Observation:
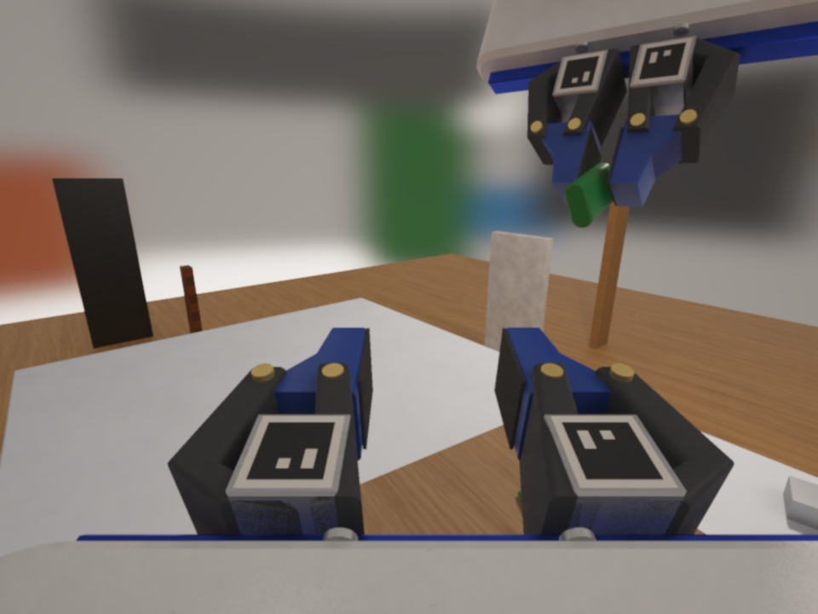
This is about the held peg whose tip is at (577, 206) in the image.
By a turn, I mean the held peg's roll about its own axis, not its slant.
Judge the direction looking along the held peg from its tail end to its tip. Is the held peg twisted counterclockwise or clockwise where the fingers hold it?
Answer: clockwise
